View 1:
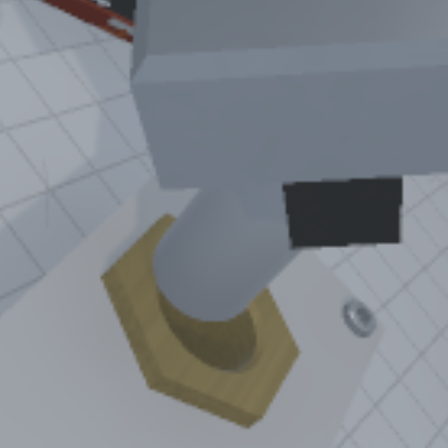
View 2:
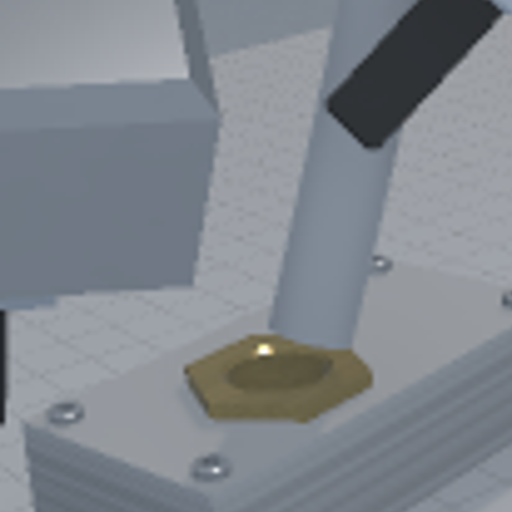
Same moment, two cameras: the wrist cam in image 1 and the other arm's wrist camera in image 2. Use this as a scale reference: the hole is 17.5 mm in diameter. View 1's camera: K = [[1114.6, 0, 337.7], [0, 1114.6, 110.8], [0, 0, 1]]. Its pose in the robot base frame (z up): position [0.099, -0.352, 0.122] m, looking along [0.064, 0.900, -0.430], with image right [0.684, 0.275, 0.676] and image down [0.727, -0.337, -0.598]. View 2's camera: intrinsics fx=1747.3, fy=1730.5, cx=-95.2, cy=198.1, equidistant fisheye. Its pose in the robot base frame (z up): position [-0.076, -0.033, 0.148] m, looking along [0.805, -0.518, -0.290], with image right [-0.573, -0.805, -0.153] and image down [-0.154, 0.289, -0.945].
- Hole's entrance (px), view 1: [212, 311]
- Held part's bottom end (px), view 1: [204, 271]
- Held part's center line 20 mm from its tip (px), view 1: [269, 197]
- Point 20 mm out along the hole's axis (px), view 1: [307, 232]
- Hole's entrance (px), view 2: [276, 368]
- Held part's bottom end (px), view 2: [310, 334]
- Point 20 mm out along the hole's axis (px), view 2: [267, 259]
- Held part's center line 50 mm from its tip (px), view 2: [374, 45]
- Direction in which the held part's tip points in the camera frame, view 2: [-0.17, 0.96, 0.21]
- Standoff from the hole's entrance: 6.3 mm
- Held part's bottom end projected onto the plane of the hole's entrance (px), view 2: [312, 368]
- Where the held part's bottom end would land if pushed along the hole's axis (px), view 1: [176, 295]
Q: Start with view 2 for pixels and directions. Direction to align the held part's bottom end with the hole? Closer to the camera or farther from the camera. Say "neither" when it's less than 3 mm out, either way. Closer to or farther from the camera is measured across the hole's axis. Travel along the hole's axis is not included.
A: neither
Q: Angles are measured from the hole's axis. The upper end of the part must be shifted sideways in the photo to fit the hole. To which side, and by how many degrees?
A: Left, 17.2°
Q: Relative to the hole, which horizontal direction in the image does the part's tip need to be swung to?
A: Right
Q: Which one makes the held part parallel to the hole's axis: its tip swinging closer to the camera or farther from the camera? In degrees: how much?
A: Farther, 8.1 deg
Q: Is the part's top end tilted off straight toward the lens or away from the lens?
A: Away from the lens, 8.1 degrees.
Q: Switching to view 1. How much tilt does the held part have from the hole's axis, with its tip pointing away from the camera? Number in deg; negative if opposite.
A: 18.4
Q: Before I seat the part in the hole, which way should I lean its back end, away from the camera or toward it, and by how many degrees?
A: Away from the camera, by 18.4 degrees.
